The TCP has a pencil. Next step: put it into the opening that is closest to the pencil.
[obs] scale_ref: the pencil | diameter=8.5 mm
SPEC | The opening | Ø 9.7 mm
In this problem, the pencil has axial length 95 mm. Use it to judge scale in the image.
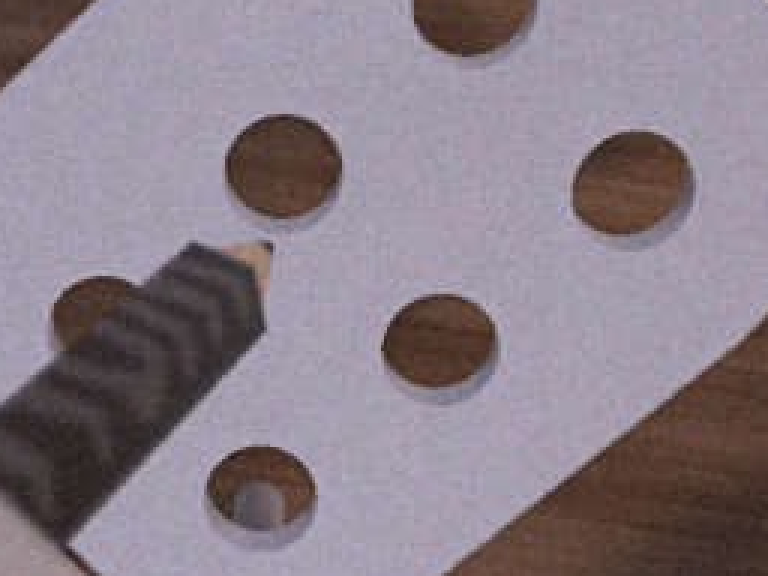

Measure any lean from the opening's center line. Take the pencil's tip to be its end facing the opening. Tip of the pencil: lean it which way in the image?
Left
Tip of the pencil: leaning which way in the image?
Right
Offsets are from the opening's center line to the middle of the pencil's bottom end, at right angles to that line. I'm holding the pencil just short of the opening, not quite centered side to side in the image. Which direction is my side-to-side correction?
Rightward.
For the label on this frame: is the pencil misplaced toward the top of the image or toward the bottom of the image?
Top
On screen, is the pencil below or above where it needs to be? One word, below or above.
above
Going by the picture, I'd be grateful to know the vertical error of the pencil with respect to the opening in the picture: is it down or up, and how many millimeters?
Up, 1.6 mm
